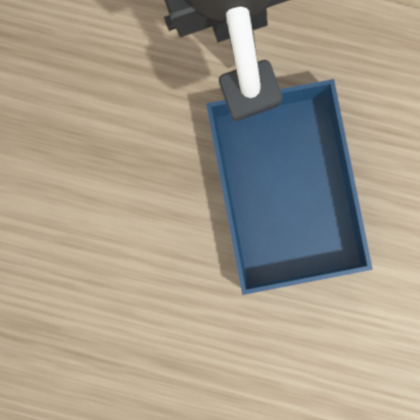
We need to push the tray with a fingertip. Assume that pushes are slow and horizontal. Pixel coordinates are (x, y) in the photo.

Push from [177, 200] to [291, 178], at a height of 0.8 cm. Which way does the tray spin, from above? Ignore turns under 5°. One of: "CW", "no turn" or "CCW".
CW
